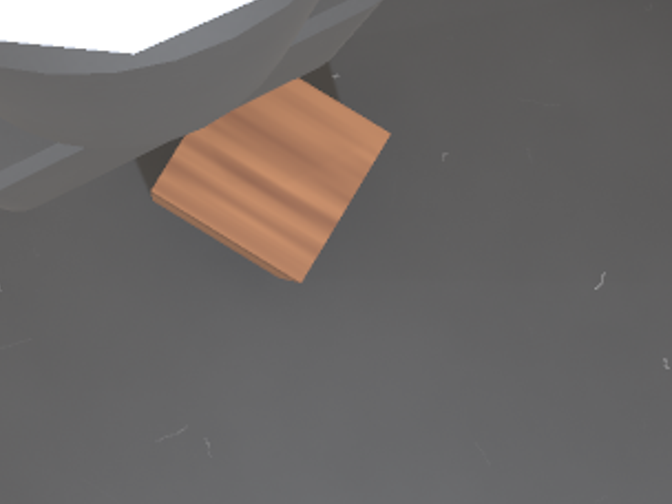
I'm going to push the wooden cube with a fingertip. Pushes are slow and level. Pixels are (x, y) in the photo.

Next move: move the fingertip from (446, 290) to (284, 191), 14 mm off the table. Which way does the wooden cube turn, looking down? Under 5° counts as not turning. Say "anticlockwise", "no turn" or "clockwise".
no turn
